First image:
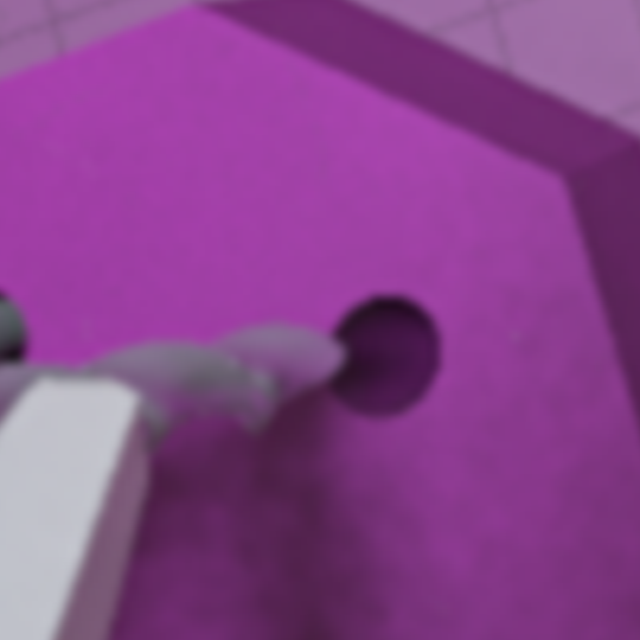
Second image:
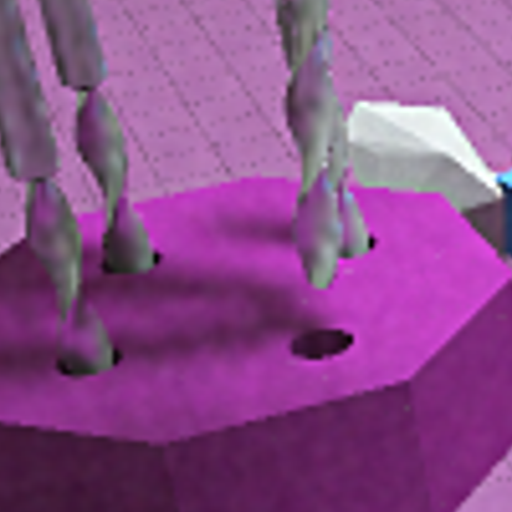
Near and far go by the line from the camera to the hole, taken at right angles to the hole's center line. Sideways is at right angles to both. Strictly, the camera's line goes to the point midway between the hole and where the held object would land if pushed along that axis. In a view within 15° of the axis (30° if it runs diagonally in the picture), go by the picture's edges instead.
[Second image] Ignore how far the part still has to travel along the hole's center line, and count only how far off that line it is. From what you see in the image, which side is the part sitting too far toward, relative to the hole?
The right

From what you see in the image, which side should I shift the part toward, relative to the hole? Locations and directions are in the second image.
The left

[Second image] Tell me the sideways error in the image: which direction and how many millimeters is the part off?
Right, 1.3 mm

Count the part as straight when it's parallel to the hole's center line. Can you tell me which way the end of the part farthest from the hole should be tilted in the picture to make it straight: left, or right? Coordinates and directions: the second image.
Left

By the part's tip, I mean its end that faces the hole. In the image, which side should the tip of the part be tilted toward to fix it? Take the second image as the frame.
Right

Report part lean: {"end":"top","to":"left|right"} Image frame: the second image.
{"end":"top","to":"right"}

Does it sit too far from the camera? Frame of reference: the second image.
Yes.

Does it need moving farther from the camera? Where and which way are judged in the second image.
No.
